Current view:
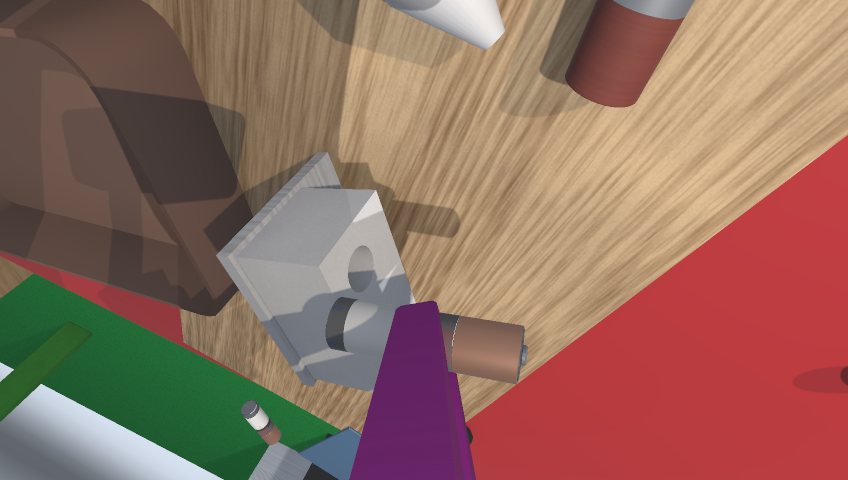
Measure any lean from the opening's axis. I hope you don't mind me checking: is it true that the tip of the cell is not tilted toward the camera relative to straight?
No
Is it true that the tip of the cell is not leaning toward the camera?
No
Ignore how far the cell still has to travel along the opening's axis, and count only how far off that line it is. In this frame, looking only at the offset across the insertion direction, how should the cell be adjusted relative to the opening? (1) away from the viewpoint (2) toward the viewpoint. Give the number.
1
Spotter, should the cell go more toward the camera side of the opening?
No
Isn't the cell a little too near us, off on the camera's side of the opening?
Yes
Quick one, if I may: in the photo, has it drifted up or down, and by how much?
Down, 16.3 mm
